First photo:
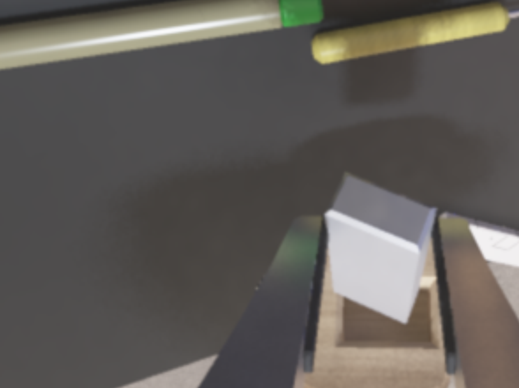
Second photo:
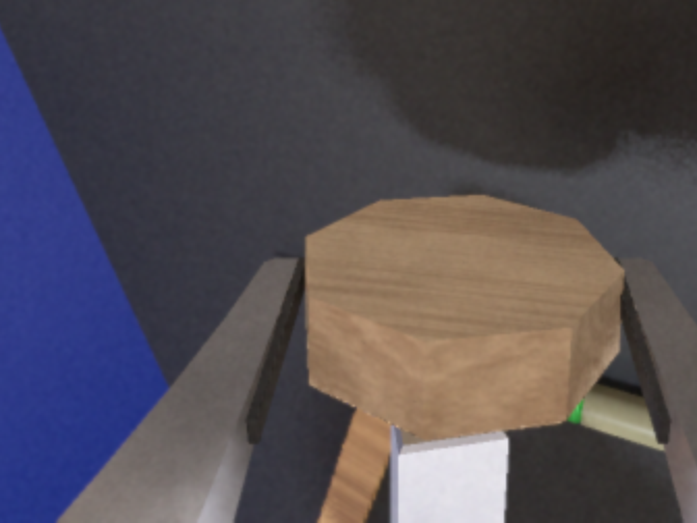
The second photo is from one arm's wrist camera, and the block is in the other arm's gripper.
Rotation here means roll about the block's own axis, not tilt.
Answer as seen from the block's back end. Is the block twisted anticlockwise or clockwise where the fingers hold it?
clockwise

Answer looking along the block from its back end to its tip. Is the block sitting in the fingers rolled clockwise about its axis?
yes

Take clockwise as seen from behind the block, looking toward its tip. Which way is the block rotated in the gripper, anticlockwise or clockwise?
clockwise

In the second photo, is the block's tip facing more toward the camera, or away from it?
toward

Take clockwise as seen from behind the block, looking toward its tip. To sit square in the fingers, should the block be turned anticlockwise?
yes
